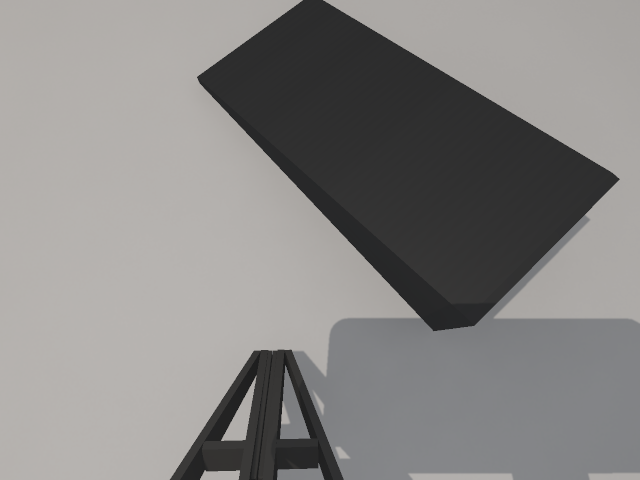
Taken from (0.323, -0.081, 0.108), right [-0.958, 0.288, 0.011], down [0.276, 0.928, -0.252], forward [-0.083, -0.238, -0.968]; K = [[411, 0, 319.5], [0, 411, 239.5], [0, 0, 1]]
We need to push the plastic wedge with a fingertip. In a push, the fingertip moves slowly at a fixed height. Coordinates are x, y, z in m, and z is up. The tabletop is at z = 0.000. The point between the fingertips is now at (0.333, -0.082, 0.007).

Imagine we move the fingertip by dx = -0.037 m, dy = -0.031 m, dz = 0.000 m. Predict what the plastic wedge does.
It slides along with almost no turn.

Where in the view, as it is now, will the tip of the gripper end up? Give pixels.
(380, 198)

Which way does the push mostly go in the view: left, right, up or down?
up

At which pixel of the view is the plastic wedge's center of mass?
(405, 165)

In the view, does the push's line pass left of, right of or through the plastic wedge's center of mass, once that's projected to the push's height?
Through it
